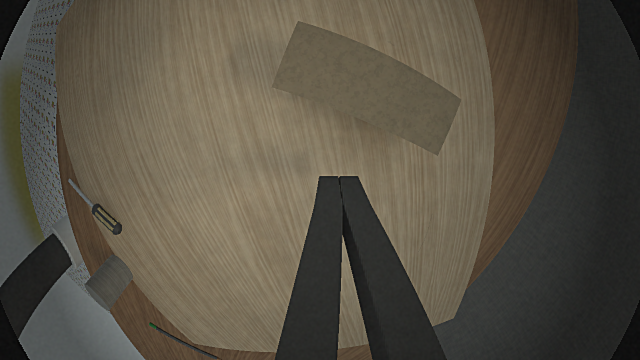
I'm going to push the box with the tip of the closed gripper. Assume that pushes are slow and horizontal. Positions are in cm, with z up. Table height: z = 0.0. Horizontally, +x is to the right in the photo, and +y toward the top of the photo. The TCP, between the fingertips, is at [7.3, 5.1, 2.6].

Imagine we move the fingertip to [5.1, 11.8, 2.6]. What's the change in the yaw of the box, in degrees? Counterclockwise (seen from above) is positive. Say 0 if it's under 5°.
-31

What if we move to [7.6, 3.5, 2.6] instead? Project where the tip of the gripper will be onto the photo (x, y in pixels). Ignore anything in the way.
[342, 217]

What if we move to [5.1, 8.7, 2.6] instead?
[289, 115]

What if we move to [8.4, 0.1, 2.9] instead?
[352, 266]

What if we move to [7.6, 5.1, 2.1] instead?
[343, 184]
